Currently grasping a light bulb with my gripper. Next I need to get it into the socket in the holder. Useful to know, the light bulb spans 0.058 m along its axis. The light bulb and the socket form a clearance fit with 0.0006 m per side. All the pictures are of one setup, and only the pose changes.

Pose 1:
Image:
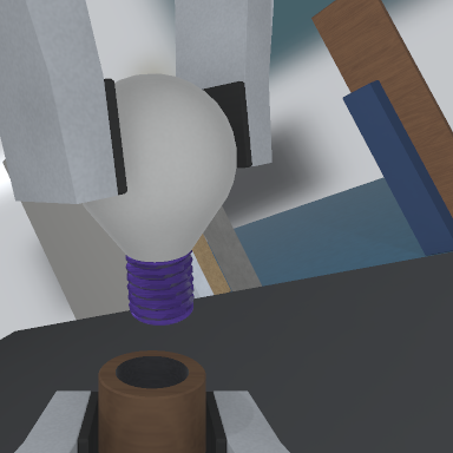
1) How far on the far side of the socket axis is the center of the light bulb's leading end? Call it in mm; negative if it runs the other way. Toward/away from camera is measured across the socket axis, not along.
4.1
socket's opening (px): [152, 370]
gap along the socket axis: 14.3 mm

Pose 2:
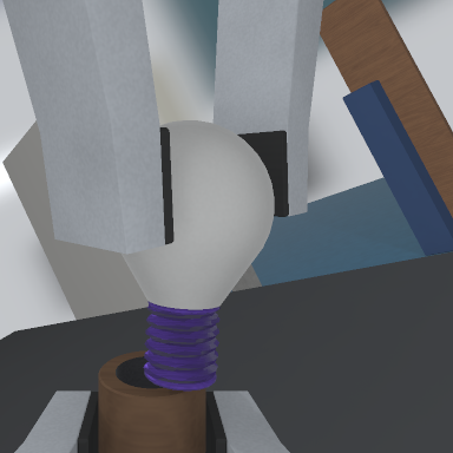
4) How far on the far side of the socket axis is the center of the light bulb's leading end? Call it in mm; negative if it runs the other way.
-8.3
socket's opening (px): [152, 370]
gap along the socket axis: 2.5 mm

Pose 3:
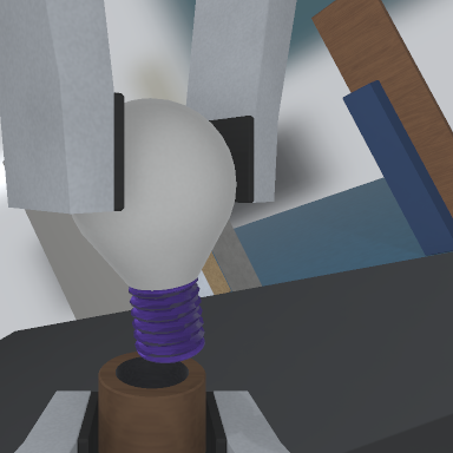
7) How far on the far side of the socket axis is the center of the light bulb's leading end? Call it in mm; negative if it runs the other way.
-3.6
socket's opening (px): [152, 370]
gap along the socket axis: 7.5 mm

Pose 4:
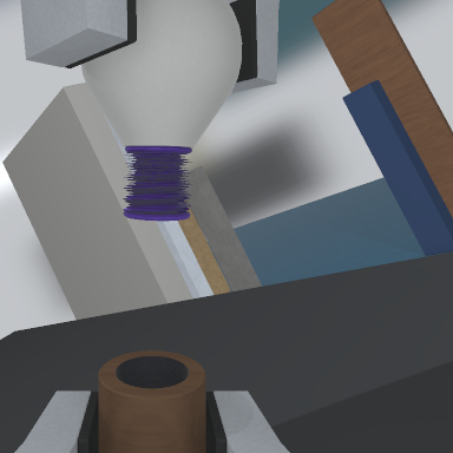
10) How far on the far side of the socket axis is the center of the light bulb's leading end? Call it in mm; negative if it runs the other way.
-1.2
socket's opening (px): [152, 370]
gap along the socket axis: 38.2 mm

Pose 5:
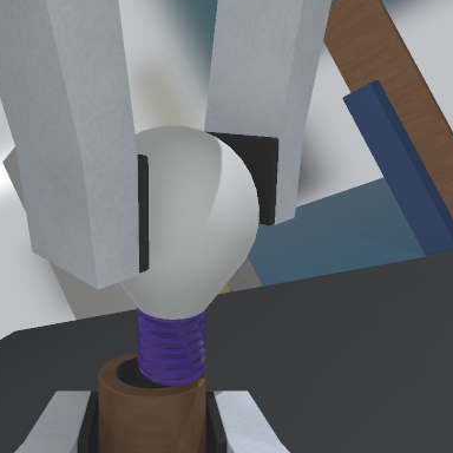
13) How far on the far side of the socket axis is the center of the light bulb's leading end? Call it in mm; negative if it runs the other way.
-0.4
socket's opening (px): [152, 370]
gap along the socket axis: 1.7 mm

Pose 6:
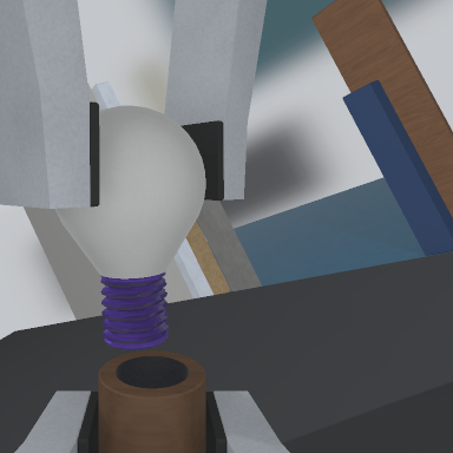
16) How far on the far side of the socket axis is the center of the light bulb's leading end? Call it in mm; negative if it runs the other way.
2.8
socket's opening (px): [152, 370]
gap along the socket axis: 7.2 mm

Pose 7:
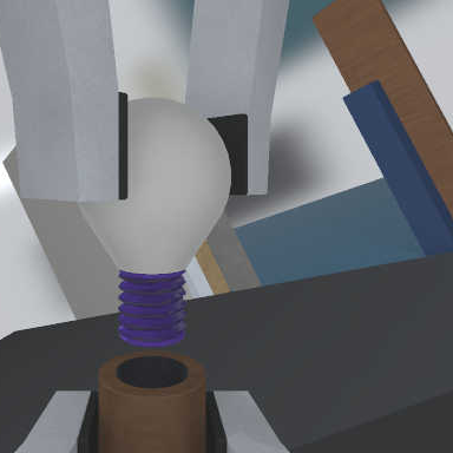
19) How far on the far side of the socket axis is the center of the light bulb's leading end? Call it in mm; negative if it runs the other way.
0.0
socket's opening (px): [152, 370]
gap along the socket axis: 8.8 mm

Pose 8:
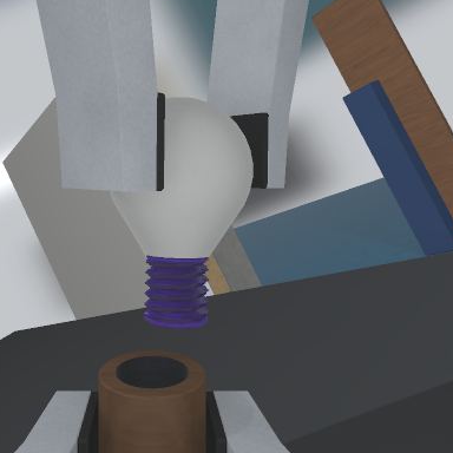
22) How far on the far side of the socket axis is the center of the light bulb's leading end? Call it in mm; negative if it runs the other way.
5.9
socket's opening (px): [152, 370]
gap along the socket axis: 10.6 mm
